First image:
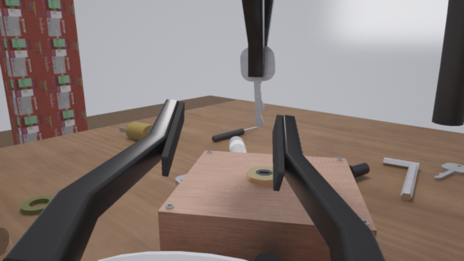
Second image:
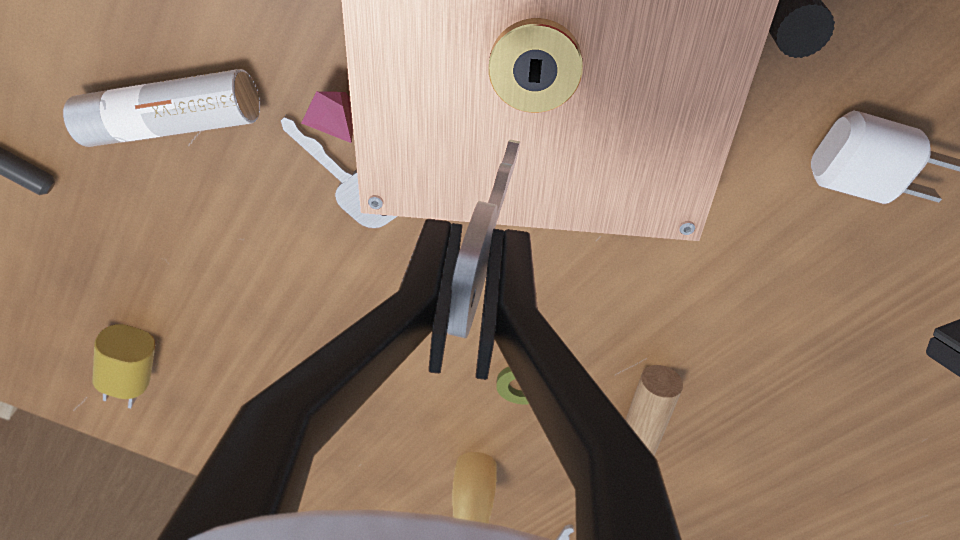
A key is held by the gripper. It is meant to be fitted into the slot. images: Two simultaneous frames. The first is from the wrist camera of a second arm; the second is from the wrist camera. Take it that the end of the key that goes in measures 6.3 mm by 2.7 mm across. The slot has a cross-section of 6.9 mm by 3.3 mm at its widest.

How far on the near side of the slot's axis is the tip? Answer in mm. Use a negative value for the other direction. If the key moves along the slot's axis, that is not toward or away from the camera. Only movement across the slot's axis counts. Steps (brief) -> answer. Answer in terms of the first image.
The first image: tip at (260, 126), slot at (264, 172)
The second image: tip at (514, 143), slot at (535, 70)
Let g be the gap along the axis, d the offset away from the first image's camera, and s the offset to the right in the first image
s ≈ -3.4 mm
In the first image it looks 32.3 mm out along the axis: 0.93 g + 0.37 d = 32.3
In the second image it looks -4.3 mm across the axis (right is positive): -1.0 d - 0.02 s = -4.3
Solving: g = 33.0 mm, d = 4.4 mm
Final answer: -4.4
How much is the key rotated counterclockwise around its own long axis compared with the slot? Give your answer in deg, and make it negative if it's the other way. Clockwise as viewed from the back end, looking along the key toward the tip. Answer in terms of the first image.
-4
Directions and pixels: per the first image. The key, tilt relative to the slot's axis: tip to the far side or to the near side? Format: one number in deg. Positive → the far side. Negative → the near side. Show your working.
If it were straight, the key would be seen about 76° from end-on
It's seen about 84° from end-on
Its back end leans 84 - 76 = 8° to the far side, so its tip points to the near side
Final answer: -8
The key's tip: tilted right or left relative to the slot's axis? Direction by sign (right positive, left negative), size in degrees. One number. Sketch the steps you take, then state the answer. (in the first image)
Tip at (260, 126)
30 mm back along its center line: (258, 84)
If it were straight, that would be at (261, 84)
The difference has a component of 3.1 px left
At about 1.44 px/mm, that's 3.1 / 1.44 = 2.2 mm
Its back end leans asin(2.2 / 30) = 4° that way, so its tip points right
Final answer: 4
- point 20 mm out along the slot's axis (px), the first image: (264, 146)
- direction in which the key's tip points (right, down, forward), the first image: [0.06, 0.99, 0.11]
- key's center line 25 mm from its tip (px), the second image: (493, 208)
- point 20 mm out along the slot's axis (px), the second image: (533, 105)
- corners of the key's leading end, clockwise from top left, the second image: (509, 139), (520, 141), (519, 147), (508, 145)
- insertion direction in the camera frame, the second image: [0.08, -0.66, 0.75]
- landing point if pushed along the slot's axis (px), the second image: (519, 82)
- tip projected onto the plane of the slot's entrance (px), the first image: (259, 170)
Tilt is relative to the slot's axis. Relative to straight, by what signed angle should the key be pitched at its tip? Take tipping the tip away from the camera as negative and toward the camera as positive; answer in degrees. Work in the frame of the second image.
-5°
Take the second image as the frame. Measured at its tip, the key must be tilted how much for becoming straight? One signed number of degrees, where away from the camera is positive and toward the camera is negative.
+5°
